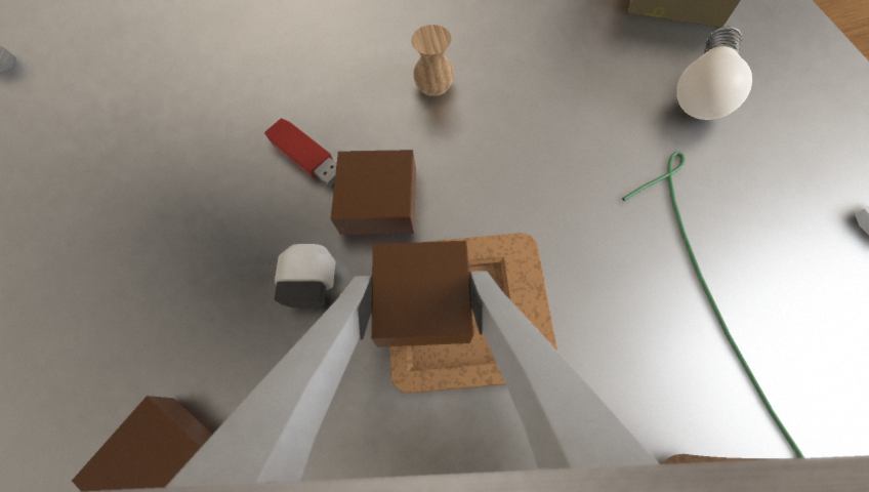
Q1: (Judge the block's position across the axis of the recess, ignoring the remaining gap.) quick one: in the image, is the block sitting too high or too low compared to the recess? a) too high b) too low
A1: a

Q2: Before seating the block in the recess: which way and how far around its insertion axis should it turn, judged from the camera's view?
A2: counterclockwise 2°

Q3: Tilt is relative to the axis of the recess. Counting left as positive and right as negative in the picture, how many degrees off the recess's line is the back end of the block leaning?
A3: -3°

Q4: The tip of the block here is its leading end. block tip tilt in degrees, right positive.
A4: -3

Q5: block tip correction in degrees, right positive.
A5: 3

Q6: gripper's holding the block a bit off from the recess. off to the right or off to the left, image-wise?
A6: to the left
